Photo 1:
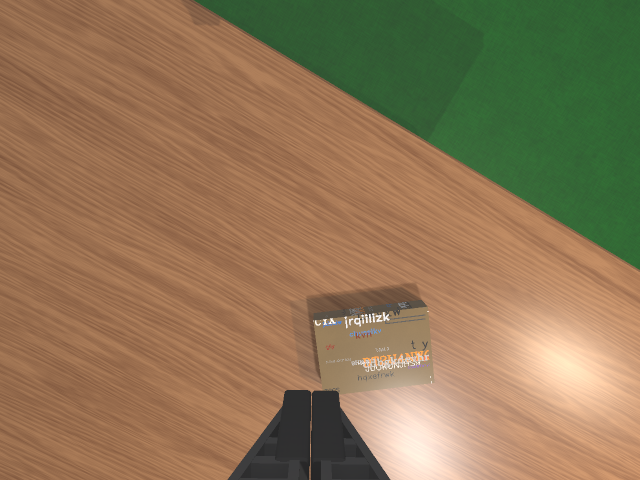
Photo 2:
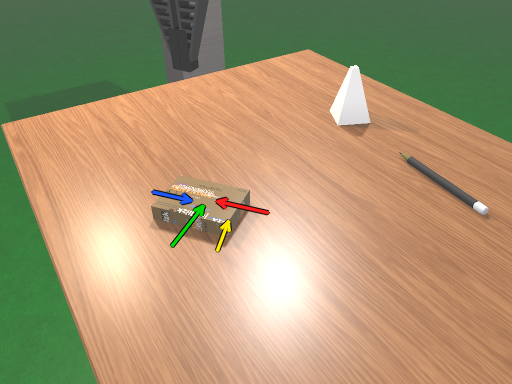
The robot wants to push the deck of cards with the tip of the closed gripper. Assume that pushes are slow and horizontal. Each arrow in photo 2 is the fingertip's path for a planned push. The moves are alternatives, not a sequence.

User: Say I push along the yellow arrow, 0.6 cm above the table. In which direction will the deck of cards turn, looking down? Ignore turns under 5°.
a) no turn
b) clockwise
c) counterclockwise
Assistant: c

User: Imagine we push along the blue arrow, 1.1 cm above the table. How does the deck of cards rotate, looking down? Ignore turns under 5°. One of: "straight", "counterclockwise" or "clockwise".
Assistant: straight
